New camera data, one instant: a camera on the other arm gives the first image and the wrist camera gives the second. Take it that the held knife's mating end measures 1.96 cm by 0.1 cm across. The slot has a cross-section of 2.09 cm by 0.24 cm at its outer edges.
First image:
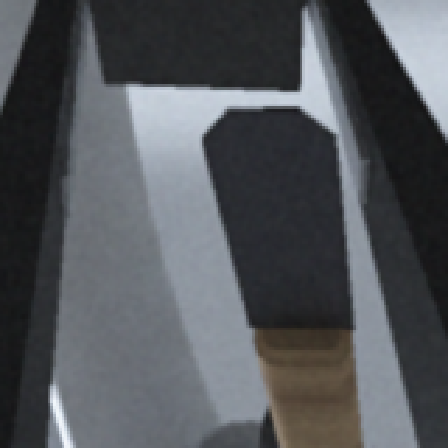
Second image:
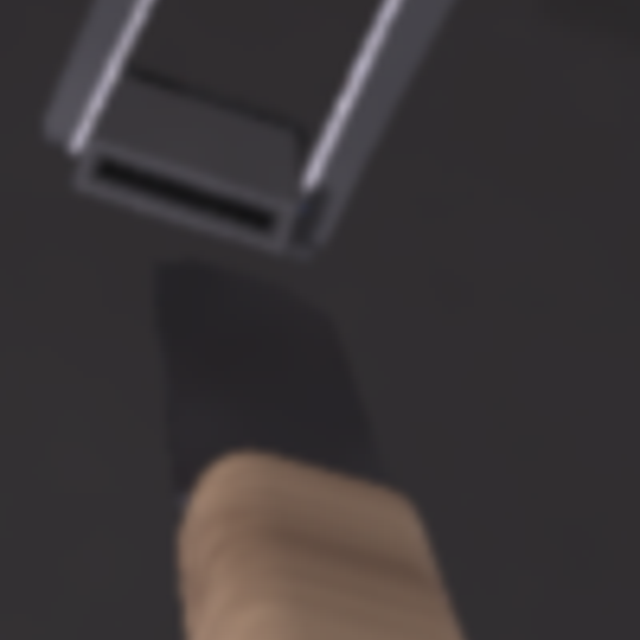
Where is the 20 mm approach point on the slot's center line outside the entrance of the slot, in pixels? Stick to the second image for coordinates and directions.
(177, 234)
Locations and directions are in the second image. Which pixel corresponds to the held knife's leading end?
(238, 274)
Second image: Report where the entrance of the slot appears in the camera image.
(185, 196)
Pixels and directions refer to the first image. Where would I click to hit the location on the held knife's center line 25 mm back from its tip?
(278, 196)
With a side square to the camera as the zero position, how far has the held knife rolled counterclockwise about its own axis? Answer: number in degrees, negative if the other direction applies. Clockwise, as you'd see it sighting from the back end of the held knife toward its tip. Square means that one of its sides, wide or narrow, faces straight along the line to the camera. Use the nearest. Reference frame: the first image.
10
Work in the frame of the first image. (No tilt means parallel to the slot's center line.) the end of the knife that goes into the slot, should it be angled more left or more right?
right
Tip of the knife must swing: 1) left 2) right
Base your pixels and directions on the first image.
2
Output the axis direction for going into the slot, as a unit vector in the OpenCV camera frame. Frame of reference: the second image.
[-0.04, -0.32, 0.95]
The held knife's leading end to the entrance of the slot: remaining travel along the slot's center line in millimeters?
14.4 mm
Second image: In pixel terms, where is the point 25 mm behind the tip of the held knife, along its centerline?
(254, 344)
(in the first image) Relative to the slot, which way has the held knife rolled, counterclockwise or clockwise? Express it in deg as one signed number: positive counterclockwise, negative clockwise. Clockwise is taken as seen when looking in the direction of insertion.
0
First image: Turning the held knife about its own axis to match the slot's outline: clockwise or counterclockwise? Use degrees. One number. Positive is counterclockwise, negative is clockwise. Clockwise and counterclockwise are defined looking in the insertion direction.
0
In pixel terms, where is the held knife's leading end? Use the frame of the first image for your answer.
(263, 108)
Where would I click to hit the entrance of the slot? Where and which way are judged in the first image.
(202, 67)
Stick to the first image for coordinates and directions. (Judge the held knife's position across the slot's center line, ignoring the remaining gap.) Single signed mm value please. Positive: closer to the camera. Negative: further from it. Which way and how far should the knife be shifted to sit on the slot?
2.8
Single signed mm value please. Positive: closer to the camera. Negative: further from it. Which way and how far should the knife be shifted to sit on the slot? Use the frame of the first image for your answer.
2.8
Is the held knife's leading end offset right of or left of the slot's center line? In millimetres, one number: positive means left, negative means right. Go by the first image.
-7.8
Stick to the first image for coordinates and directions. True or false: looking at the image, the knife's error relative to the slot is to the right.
True
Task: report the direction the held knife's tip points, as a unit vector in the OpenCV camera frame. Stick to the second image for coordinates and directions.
[-0.13, -0.36, 0.92]
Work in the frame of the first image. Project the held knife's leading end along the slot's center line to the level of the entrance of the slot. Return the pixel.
(262, 47)
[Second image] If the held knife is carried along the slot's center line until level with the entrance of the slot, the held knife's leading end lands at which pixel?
(240, 245)
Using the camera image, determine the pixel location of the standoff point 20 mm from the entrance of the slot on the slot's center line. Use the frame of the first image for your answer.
(208, 150)
